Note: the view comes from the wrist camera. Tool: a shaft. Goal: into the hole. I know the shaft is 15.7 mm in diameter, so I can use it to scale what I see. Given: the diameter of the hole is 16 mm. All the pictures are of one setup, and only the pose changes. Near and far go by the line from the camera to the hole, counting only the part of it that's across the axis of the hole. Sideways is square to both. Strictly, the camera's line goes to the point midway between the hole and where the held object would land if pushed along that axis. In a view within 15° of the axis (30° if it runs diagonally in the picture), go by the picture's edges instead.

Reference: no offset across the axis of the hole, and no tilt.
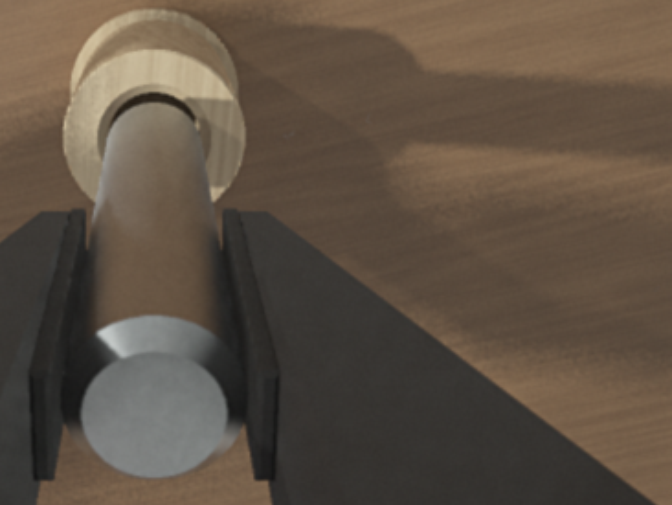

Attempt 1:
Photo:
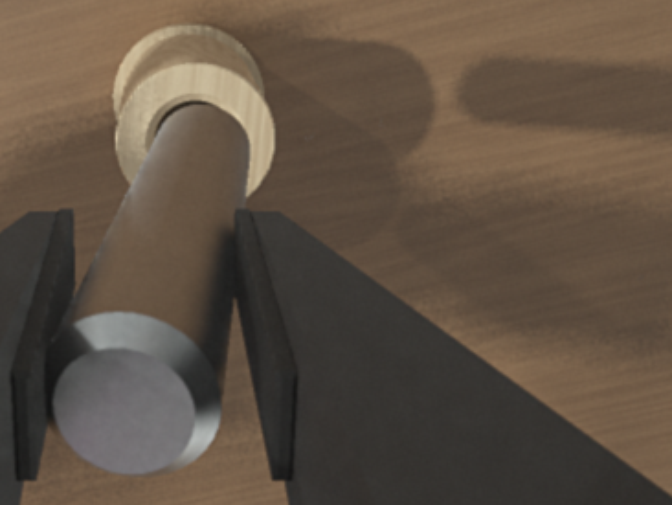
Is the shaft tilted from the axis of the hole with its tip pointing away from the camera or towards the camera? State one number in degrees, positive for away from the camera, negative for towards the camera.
2
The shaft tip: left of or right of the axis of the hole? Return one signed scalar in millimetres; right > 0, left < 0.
1
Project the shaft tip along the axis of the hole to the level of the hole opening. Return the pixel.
(197, 112)

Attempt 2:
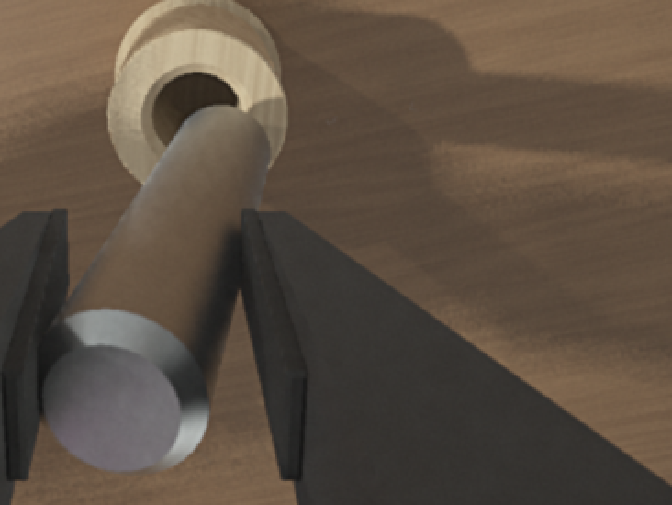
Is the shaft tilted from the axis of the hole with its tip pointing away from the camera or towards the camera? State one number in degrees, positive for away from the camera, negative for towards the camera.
1
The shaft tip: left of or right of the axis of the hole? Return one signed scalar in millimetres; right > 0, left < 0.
4
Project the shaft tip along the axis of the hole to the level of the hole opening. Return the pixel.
(223, 136)

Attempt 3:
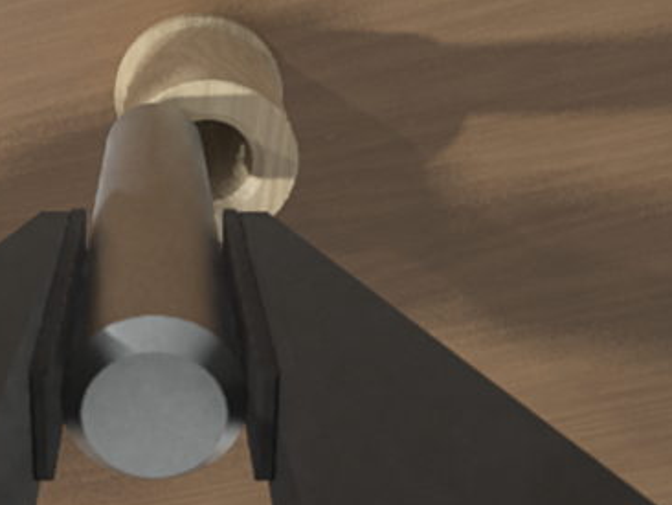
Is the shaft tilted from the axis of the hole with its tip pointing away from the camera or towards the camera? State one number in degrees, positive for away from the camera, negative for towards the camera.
7
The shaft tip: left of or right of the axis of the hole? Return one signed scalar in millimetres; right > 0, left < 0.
-9
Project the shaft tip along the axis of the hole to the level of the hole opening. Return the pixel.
(154, 139)

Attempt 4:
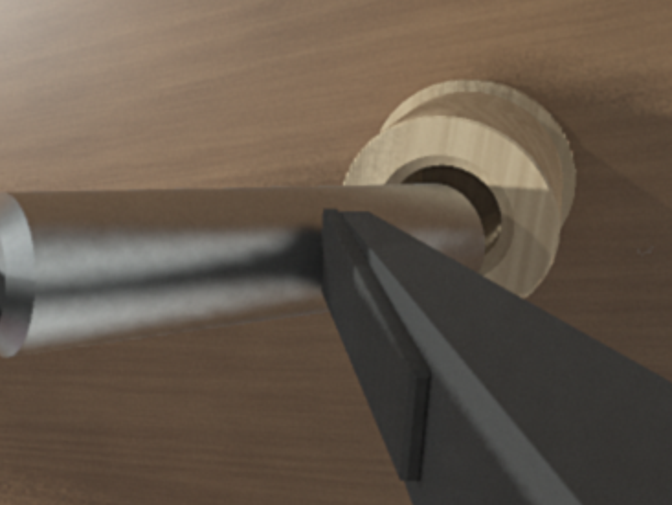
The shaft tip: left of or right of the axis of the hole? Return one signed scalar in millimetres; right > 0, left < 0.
1
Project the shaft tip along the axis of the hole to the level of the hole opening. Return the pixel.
(448, 230)

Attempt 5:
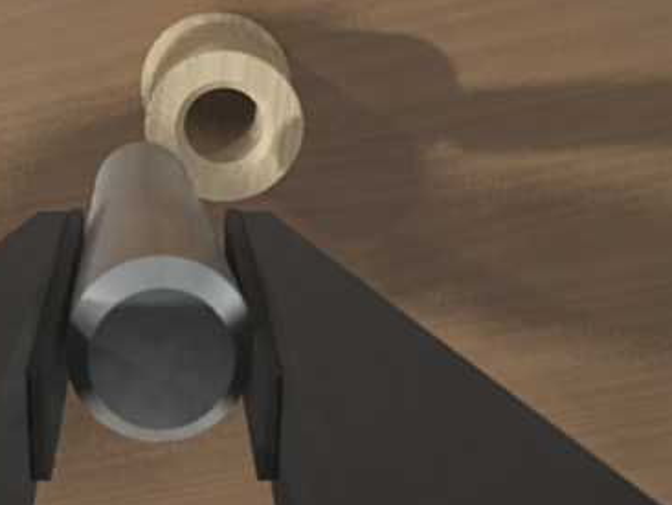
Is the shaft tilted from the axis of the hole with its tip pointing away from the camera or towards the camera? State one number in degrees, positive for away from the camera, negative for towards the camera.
10
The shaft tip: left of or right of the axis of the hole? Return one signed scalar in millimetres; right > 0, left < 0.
-15
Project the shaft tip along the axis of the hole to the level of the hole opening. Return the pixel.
(147, 139)

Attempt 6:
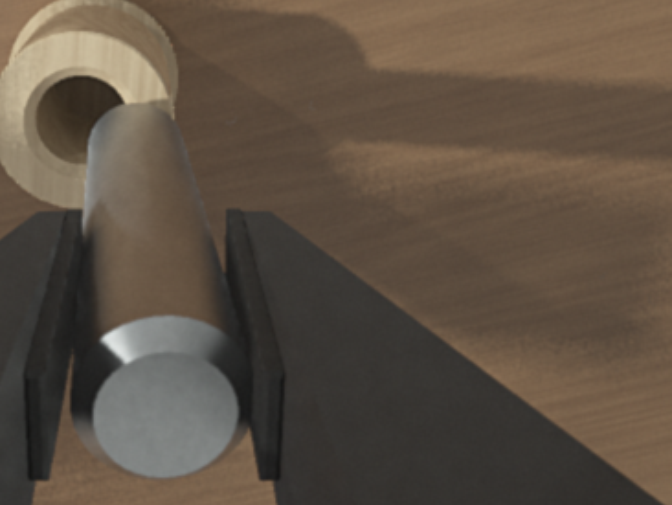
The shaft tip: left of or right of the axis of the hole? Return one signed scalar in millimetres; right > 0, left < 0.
10
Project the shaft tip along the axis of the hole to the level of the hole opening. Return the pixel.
(135, 141)

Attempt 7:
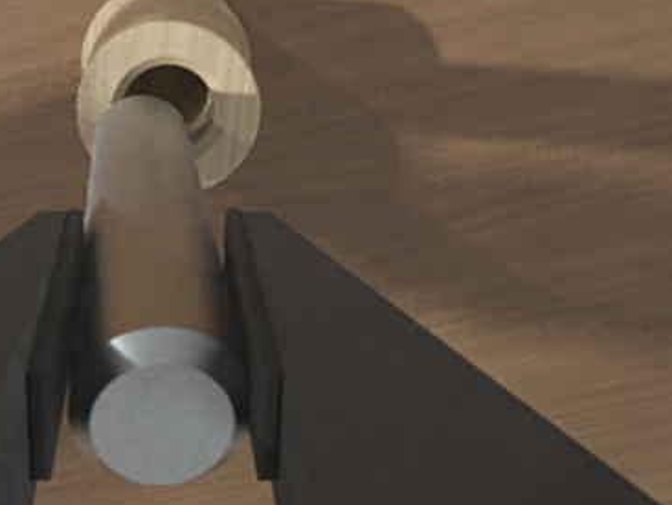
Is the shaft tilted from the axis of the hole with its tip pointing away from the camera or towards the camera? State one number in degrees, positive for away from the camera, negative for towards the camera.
0
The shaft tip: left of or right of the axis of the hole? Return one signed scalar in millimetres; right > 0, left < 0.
-5
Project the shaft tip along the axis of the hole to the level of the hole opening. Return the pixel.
(141, 131)
